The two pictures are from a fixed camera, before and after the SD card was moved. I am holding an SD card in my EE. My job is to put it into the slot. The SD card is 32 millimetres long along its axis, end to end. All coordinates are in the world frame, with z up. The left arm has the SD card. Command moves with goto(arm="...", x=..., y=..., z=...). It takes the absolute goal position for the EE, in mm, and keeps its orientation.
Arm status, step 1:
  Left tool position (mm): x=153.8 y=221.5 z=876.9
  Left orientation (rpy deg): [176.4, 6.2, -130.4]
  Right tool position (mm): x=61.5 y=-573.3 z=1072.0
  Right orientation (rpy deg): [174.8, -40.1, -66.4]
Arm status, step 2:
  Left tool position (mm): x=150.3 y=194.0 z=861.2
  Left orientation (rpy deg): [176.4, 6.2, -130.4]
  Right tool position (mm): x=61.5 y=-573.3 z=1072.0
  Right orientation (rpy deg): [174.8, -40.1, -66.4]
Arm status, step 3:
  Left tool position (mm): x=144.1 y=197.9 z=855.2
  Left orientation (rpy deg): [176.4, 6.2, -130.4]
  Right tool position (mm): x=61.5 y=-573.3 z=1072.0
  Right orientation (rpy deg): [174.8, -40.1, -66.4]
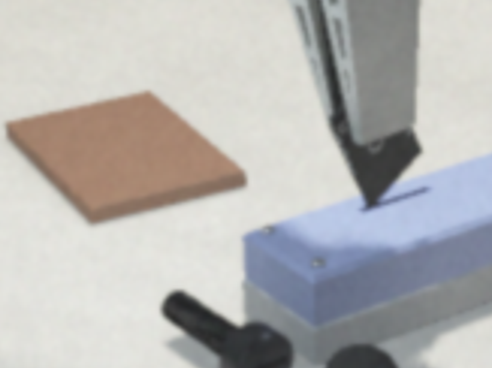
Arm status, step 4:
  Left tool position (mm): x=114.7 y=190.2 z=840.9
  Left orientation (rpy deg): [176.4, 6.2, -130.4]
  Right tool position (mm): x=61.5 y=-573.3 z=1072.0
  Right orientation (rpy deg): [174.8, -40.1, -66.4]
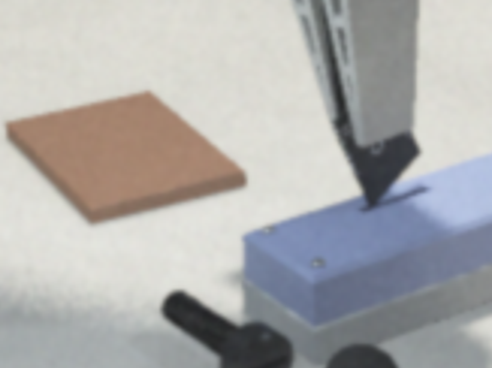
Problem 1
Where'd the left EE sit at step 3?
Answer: x=144.1 y=197.9 z=855.2
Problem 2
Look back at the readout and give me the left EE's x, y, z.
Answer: x=114.7 y=190.2 z=840.9
